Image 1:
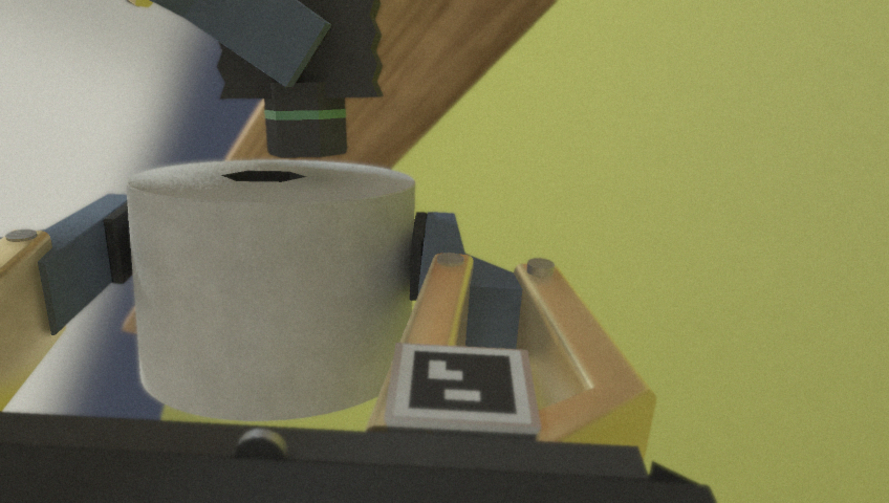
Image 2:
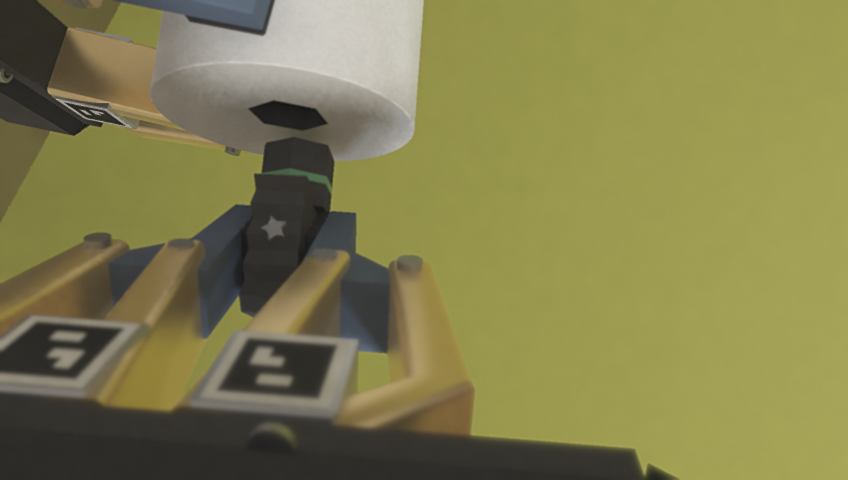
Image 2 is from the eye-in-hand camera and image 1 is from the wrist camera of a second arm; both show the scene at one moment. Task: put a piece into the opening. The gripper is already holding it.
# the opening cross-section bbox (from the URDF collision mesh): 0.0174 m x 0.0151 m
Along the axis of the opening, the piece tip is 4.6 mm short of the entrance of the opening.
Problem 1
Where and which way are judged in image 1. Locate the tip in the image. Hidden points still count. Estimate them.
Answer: (307, 154)
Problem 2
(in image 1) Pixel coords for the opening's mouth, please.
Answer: (264, 175)
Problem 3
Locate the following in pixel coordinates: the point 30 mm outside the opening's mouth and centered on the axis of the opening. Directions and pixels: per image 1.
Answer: (260, 23)
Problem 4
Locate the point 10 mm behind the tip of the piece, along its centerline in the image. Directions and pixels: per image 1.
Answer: (304, 104)
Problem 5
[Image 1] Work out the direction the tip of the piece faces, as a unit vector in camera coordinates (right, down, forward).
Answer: [0.01, 0.97, 0.23]
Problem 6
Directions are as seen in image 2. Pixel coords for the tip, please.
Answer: (300, 150)
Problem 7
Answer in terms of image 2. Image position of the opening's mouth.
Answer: (288, 116)
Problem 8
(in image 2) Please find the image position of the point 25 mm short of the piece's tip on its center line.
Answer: (289, 257)
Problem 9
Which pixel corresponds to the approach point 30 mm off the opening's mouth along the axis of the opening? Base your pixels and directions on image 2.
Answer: (273, 253)
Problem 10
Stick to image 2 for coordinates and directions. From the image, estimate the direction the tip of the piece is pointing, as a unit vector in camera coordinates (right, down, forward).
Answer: [0.05, -0.97, 0.25]
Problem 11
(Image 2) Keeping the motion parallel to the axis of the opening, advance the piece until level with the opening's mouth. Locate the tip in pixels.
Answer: (302, 131)
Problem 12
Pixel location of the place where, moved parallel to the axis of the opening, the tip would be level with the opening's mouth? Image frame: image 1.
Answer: (307, 176)
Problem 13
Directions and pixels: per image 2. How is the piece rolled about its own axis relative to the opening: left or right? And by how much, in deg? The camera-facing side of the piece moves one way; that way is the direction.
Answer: right, 8°
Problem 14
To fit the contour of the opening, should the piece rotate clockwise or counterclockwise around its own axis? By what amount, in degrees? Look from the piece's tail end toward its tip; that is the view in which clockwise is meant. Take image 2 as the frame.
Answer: counterclockwise, 8°
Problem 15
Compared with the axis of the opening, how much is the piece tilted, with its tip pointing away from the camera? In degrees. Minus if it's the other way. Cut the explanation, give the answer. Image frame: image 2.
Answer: 3
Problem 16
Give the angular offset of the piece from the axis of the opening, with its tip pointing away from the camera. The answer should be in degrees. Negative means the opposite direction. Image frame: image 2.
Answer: 3
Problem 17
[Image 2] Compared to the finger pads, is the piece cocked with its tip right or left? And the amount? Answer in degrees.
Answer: left, 1°
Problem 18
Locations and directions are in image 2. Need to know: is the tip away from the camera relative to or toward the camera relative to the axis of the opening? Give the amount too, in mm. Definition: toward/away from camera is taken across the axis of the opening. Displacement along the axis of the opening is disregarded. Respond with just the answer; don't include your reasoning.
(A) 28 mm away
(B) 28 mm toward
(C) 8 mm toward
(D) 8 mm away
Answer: D
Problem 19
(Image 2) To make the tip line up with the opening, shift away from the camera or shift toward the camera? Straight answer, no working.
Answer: toward
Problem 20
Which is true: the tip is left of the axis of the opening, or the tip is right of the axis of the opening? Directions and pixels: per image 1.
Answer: right
